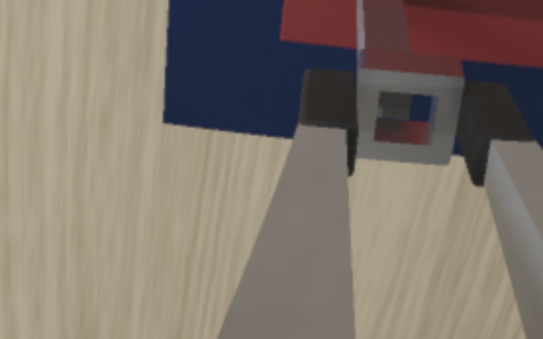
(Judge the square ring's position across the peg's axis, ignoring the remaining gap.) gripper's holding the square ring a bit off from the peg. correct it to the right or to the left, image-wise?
to the left
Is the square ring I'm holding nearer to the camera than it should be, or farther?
It's nearer than it should be.
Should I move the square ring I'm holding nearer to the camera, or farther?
I should move it farther.
